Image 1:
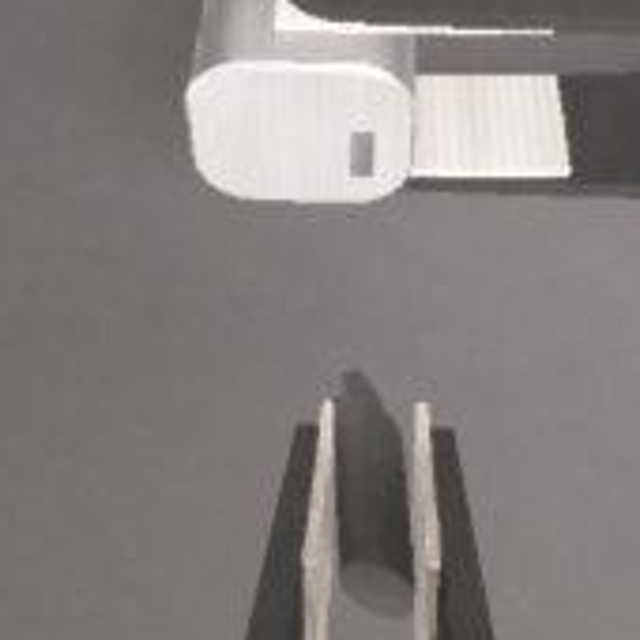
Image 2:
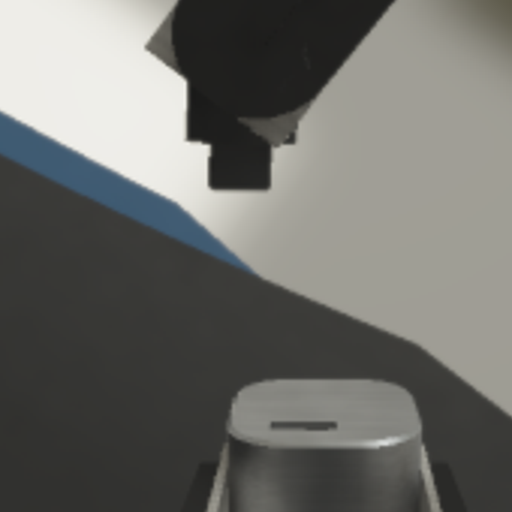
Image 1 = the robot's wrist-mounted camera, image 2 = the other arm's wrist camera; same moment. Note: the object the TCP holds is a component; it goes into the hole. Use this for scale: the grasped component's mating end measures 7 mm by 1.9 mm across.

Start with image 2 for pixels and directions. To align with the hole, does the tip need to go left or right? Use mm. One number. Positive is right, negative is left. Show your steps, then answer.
Tip at (238, 189), hole at (303, 426)
Gap along the axis ≈ 28.5 mm
Pushed straight in, it lands at (240, 427)
Its miss has a component of 62.6 px left
Scale that way ≈ 8.55 px/mm
Offset = 62.6 / 8.55 = 7.3 mm
Final answer: 7.3

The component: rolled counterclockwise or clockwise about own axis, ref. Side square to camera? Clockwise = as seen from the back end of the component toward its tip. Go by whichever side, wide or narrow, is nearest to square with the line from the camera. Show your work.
Across its tip, its midline runs from (209, 189) to (267, 189)
Square to the camera, that would run from (208, 187) to (269, 190)
So it's rolled about 19° counterclockwise
Final answer: counterclockwise

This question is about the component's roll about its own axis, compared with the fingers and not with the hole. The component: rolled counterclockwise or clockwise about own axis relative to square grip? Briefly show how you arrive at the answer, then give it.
Across its tip, its midline runs from (209, 189) to (267, 189)
Square in the fingers, that would run from (208, 187) to (269, 191)
So it's rolled about 23° counterclockwise
Final answer: counterclockwise

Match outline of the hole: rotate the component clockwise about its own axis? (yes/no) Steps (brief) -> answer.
Across its tip, its midline runs from (209, 189) to (267, 189)
Matched to the hole, that would run from (208, 187) to (269, 191)
So it's rolled about 23° counterclockwise
Final answer: yes

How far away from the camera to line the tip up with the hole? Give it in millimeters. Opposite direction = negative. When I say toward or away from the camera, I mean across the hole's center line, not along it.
0.5
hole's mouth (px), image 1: (362, 154)
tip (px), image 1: (363, 386)
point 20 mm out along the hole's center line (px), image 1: (357, 285)
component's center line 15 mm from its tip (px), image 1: (372, 501)
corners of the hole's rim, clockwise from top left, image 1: (350, 131), (374, 131), (374, 177), (350, 176)
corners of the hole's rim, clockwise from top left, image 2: (270, 421), (337, 422), (337, 429), (269, 429)
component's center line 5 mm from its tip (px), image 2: (241, 145)
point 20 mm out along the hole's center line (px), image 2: (302, 261)
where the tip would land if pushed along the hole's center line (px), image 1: (368, 195)
